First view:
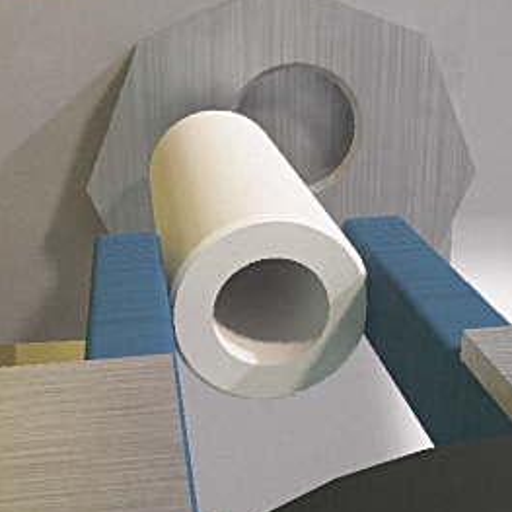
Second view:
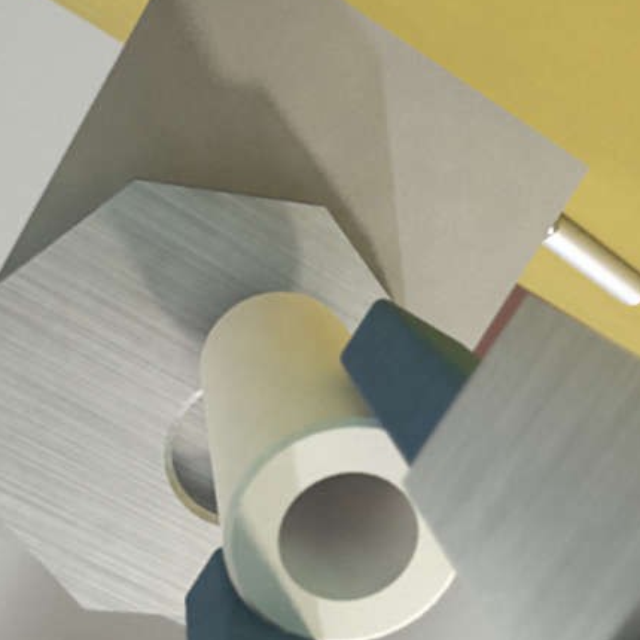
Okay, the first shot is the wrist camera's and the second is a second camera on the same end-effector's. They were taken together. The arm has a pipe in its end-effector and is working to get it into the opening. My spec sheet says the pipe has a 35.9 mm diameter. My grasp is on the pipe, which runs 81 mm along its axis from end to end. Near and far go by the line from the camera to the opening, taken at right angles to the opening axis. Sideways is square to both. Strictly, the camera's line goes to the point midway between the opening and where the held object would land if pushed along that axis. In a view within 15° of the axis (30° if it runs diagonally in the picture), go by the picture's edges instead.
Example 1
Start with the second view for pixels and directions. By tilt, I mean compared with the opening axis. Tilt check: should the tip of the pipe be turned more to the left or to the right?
left

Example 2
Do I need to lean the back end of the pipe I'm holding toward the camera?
Yes.

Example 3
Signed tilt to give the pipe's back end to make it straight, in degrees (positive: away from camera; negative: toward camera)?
-2°

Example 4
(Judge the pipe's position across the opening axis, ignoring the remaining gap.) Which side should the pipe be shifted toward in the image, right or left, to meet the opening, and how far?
Left, 15.3 mm

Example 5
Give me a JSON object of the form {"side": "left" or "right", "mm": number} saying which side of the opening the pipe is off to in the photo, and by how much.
{"side": "right", "mm": 15.3}

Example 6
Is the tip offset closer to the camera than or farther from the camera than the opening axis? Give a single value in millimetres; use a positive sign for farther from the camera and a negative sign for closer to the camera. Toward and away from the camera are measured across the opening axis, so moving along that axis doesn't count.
-20.7

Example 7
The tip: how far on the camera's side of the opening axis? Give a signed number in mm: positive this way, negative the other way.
20.7
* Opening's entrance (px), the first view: (294, 131)
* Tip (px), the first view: (214, 173)
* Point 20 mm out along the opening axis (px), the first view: (307, 150)
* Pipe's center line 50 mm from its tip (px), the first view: (243, 243)
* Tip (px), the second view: (278, 368)
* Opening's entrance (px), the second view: (245, 453)
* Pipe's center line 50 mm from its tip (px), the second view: (313, 453)
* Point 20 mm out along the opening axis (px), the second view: (256, 484)
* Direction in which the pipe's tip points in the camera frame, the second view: [-0.10, -0.27, 0.96]
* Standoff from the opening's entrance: 12.9 mm
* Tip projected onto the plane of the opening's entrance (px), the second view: (270, 355)
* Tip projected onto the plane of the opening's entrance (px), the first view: (211, 160)

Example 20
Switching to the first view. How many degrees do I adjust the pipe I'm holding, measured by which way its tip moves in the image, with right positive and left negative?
3°
